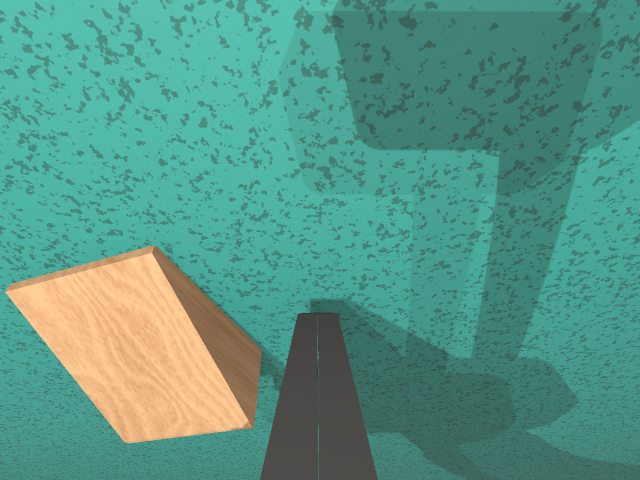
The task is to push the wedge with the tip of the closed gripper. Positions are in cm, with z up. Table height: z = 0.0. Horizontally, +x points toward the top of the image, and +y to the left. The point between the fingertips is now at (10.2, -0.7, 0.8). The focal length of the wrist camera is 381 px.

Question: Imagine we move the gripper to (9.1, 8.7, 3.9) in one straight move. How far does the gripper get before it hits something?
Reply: About 2.7 cm

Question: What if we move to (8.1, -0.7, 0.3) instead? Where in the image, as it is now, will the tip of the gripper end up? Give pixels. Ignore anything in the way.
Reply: (317, 338)

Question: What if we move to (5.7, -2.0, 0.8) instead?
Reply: (347, 378)
